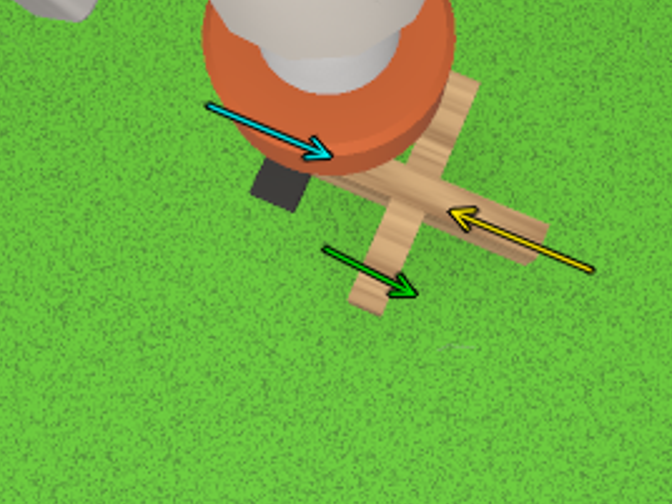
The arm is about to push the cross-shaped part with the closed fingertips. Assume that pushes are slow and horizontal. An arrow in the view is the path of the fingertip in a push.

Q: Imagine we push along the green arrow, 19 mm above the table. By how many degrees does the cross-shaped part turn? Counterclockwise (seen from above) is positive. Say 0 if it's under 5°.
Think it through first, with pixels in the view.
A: The push goes from (325, 249) to (413, 294).
In the view, it goes mostly right.
The center of mass is at (413, 194).
The push's line passes below the center of mass.
Pushing right, below the center of mass, turns it counterclockwise.
Answer: 30
